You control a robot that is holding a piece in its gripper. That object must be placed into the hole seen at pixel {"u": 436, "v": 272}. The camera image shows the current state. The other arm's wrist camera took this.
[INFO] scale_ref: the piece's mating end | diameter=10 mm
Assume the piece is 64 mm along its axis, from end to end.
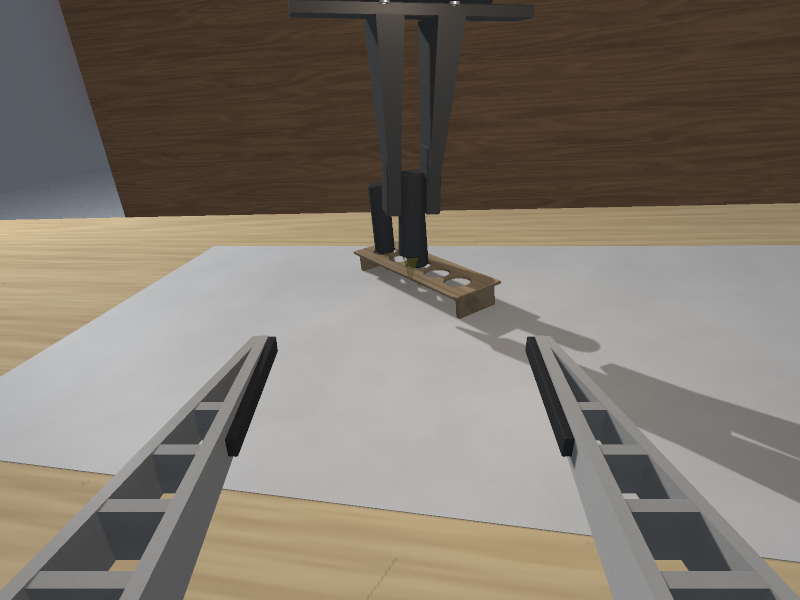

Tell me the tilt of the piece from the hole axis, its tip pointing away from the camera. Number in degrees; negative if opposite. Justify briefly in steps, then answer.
If it were straight, the piece would be seen about 68° from end-on
It's seen about 69° from end-on
Its back end leans 69 - 68 = 1° away from the camera, so its tip points toward the camera
Answer: -1
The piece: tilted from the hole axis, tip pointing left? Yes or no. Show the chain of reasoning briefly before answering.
Tip at (410, 278)
50 mm back along its center line: (410, 197)
If it were straight, that would be at (403, 197)
The difference has a component of 7.5 px right
At about 1.75 px/mm, that's 7.5 / 1.75 = 4.3 mm
Its back end leans asin(4.3 / 50) = 5° that way, so its tip points left
Answer: Yes
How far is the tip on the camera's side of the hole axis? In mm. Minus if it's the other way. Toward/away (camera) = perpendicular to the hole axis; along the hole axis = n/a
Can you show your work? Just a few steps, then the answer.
Tip at (410, 278), hole at (436, 272)
Gap along the axis ≈ 4.7 mm
Pushed straight in, it lands at (411, 285)
Its miss has a component of 11.3 px toward the camera
Scale that way ≈ 0.61 px/mm
Offset = 11.3 / 0.61 = 18.5 mm
Answer: 18.5
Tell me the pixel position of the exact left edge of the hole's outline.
(423, 273)
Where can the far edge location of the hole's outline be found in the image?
(436, 267)
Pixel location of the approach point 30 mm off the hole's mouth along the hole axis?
(433, 227)
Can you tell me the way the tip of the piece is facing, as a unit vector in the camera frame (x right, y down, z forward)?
[0.00, 0.92, 0.40]
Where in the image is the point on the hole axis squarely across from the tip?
(436, 265)
